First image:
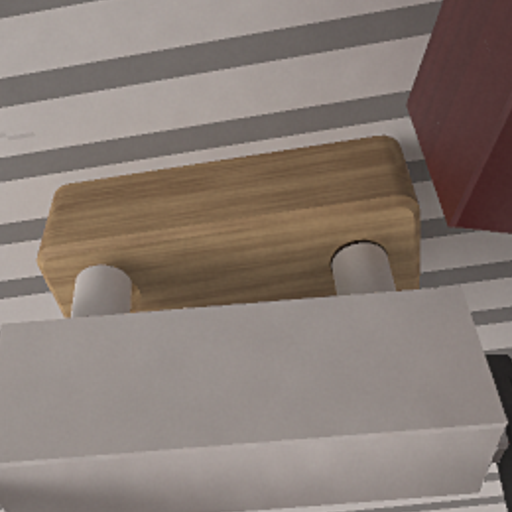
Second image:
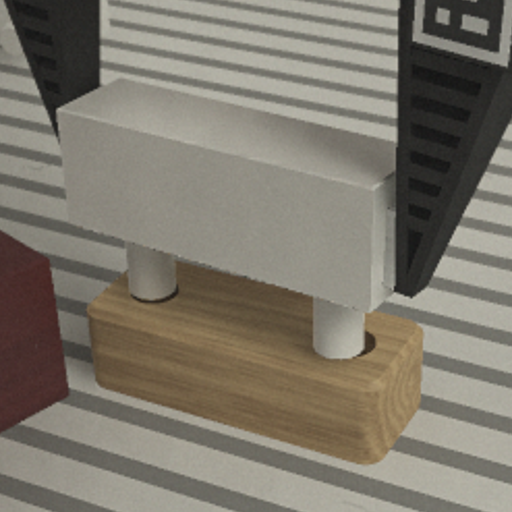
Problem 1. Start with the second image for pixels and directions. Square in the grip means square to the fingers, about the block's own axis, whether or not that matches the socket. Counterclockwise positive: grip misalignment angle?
+4°
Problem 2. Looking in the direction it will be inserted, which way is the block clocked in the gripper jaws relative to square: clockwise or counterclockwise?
Counterclockwise
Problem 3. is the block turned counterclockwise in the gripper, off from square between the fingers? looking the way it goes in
yes
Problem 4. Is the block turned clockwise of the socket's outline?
Yes.
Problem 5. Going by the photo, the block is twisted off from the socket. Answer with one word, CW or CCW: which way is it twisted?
CW
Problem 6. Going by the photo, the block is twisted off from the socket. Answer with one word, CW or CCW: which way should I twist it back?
CCW
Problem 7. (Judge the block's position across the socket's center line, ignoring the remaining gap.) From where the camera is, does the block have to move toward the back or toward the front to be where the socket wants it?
back
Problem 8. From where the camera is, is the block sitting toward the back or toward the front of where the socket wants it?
front
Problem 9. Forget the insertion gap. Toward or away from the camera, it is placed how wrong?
Too much toward the camera
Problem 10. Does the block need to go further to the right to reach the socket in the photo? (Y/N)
Y
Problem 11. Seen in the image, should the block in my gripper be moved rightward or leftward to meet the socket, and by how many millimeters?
Rightward, 1.4 mm
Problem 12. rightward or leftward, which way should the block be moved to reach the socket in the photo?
rightward
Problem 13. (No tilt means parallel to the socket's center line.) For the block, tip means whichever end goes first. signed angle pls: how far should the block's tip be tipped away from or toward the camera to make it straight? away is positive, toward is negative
+4°
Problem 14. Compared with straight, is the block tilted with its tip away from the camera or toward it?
It's tilted with its tip toward the camera.
